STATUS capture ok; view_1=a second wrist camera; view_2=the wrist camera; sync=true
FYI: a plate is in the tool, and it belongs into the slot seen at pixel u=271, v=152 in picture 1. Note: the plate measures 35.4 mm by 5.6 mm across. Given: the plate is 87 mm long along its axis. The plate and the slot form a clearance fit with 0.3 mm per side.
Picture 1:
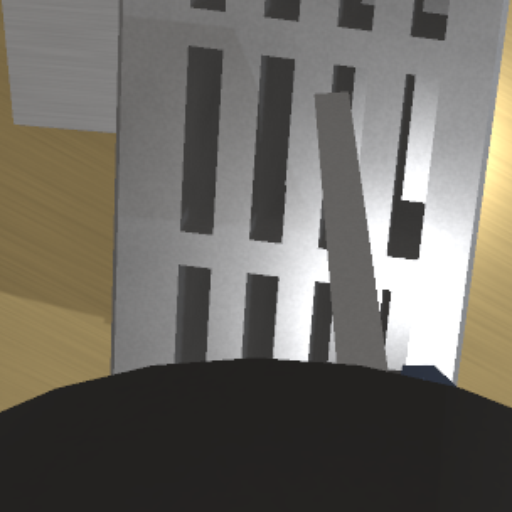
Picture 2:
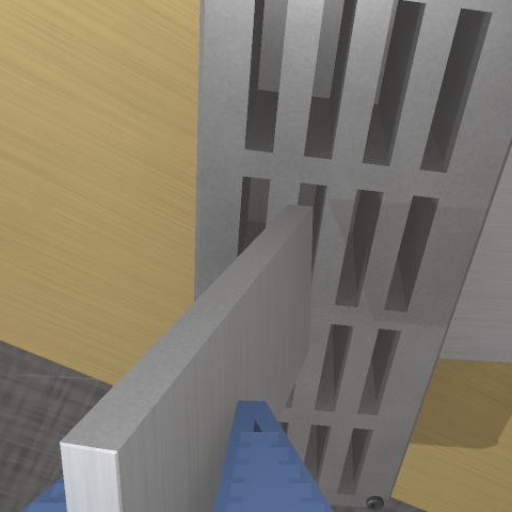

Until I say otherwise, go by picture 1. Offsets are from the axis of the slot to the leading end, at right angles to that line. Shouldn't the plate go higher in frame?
Yes

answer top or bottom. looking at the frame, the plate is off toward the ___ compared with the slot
bottom

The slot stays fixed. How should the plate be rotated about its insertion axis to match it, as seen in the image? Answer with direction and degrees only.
clockwise 7.5 degrees

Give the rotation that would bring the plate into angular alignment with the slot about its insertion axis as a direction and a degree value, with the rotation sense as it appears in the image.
clockwise 7.5 deg

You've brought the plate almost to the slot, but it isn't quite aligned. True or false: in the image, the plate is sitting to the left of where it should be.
False

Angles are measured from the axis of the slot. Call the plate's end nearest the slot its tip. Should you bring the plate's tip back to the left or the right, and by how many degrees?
The right, 10.8°

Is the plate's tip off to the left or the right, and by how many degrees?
The left, 10.8°

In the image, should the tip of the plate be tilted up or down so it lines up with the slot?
down

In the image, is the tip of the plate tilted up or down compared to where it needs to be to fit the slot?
up
